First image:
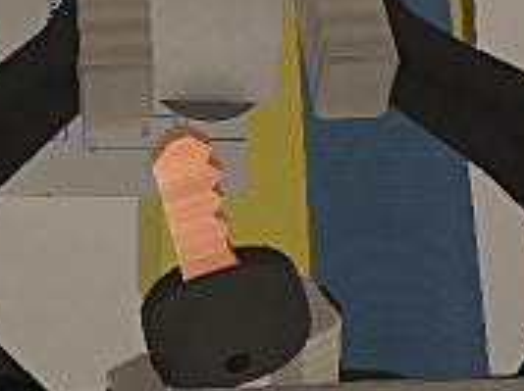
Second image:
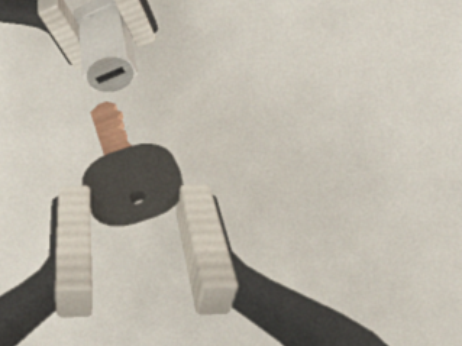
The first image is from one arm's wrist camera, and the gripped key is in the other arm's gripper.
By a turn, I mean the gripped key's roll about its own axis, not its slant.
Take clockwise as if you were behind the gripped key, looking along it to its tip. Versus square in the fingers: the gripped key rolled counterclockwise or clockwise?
Counterclockwise
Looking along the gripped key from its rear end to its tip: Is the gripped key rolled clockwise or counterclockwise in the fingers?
Counterclockwise
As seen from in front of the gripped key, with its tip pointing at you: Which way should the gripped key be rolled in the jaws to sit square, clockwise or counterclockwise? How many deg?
Counterclockwise, 16 degrees
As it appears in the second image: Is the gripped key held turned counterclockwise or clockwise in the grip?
Counterclockwise
